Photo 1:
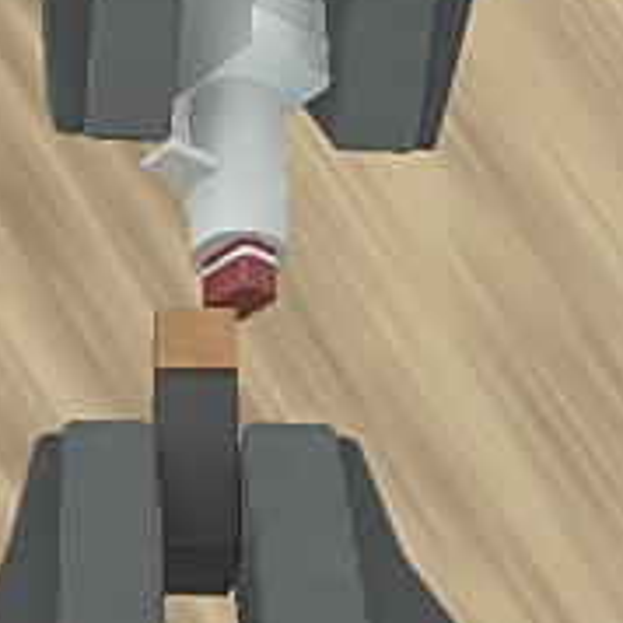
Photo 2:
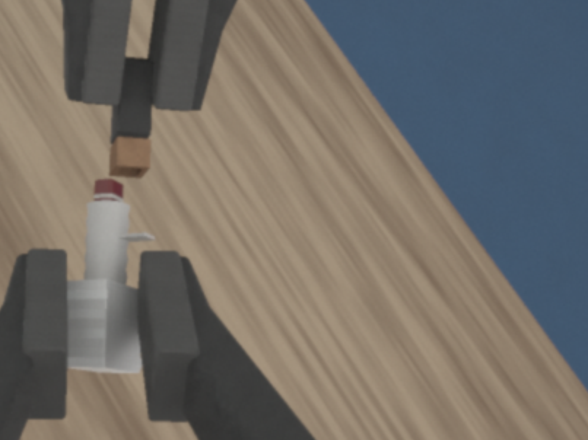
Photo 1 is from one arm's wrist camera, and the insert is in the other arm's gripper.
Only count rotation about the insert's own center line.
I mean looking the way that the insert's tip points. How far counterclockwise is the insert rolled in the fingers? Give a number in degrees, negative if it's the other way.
31
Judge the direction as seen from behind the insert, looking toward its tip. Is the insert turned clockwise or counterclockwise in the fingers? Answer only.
counterclockwise
